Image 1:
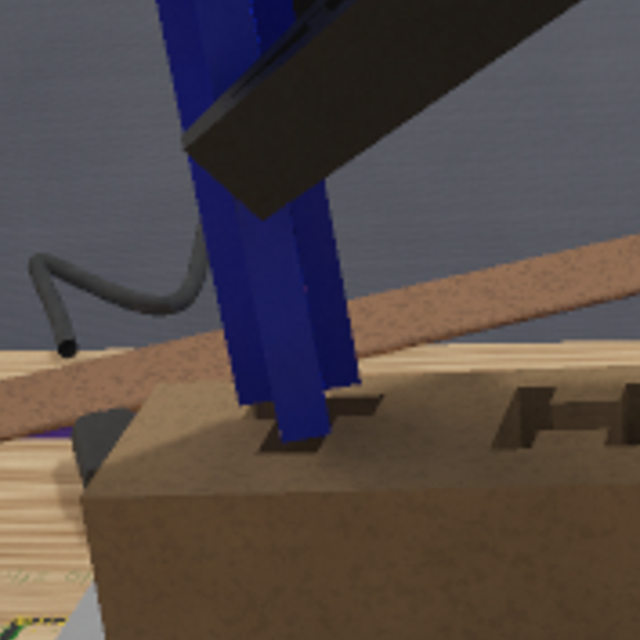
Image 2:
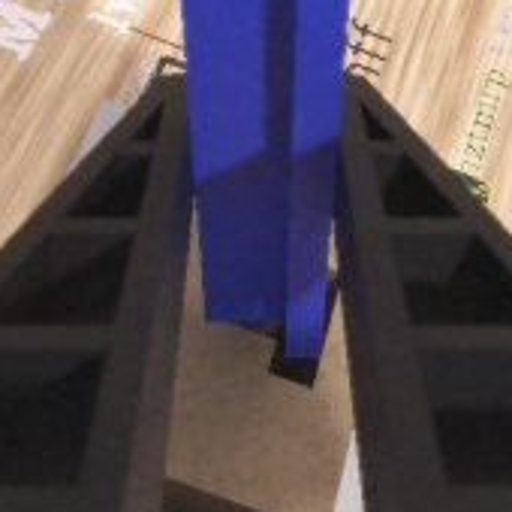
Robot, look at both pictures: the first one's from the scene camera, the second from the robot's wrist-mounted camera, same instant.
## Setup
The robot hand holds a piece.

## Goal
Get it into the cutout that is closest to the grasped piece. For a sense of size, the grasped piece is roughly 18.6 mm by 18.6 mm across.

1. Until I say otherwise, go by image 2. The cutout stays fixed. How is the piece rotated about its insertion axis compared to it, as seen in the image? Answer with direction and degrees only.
counterclockwise 17 degrees

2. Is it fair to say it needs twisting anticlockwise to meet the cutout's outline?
No

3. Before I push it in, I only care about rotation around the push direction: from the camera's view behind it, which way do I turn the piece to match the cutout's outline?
Clockwise

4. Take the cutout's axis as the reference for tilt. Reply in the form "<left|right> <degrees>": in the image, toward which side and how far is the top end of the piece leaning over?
left 8

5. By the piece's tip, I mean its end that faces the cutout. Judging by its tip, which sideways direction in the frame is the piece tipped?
Right

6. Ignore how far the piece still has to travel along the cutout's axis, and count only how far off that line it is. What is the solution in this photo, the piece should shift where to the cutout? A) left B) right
B

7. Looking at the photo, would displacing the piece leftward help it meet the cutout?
No

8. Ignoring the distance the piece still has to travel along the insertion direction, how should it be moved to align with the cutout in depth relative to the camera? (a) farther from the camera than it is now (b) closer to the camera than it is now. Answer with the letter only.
a

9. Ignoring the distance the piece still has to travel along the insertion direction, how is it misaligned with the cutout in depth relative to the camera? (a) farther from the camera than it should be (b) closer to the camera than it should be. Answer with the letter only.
b
